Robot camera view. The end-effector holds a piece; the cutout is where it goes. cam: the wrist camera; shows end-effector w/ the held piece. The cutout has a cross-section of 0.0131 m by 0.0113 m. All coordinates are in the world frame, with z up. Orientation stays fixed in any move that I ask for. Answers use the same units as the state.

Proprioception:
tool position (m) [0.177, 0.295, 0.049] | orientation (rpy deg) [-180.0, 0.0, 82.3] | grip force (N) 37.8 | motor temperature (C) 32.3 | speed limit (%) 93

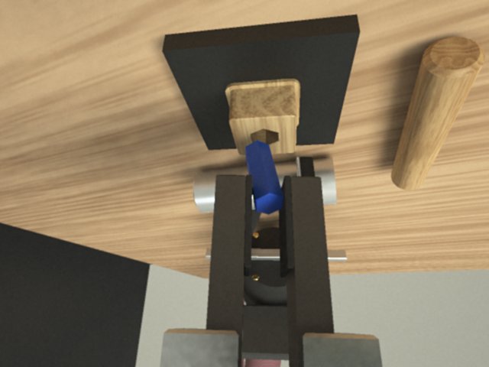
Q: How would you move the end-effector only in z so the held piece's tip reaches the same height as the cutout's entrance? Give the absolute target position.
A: [0.177, 0.295, 0.044]
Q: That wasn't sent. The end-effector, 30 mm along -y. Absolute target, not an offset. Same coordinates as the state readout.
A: [0.177, 0.265, 0.049]
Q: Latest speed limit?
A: 93%
